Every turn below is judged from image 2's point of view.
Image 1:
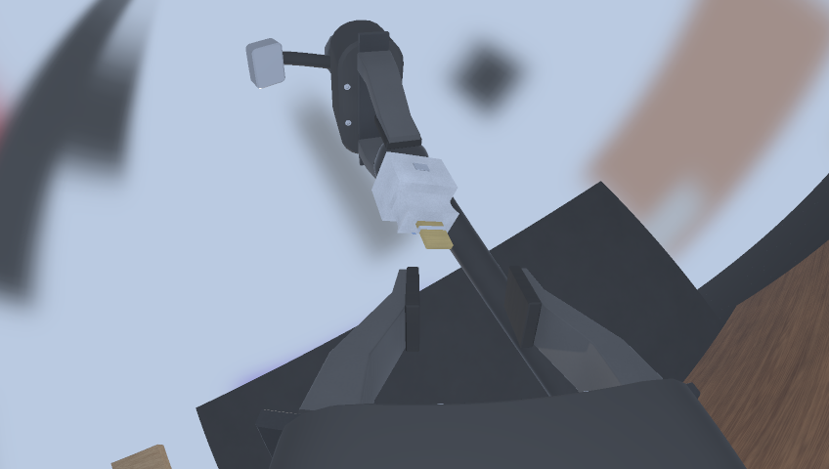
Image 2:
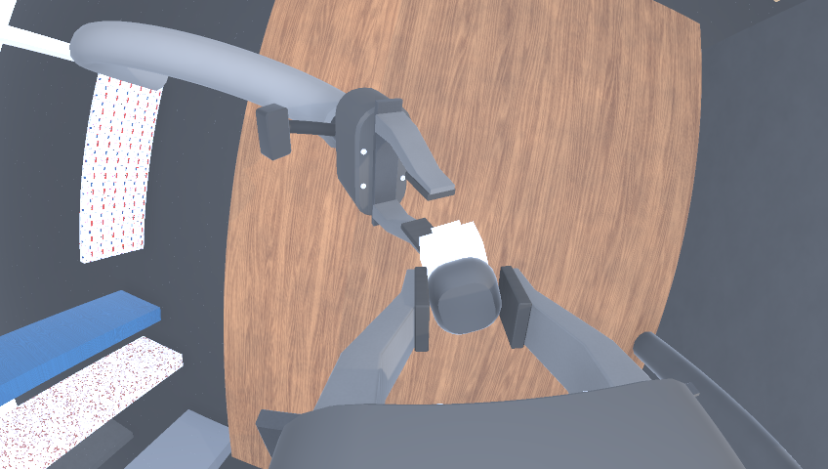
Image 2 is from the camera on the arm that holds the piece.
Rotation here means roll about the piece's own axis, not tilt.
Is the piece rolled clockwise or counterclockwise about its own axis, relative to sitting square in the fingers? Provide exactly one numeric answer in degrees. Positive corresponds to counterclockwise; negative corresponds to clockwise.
17
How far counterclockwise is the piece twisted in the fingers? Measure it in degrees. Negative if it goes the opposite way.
17
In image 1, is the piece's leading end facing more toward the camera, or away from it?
Toward
